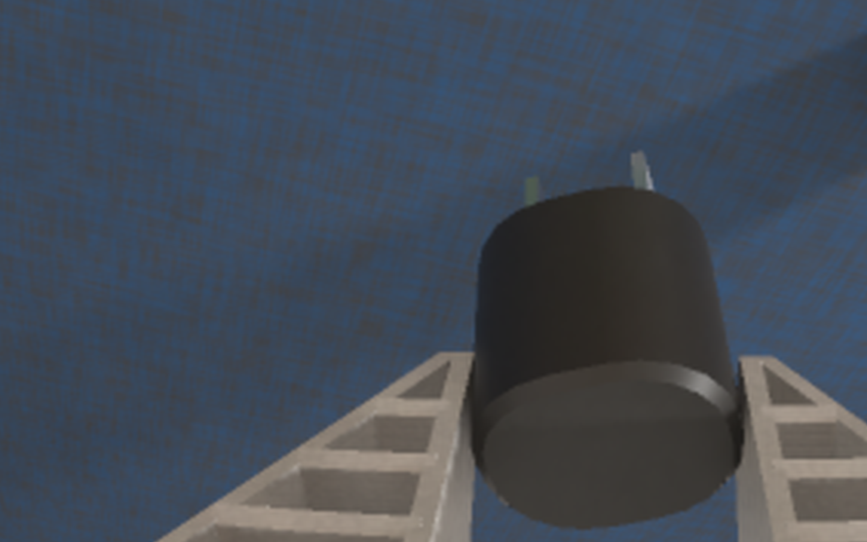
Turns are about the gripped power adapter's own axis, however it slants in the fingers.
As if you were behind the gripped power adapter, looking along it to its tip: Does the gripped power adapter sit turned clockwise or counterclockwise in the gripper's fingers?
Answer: counterclockwise
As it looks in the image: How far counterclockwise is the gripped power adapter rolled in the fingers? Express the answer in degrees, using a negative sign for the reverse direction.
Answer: 14
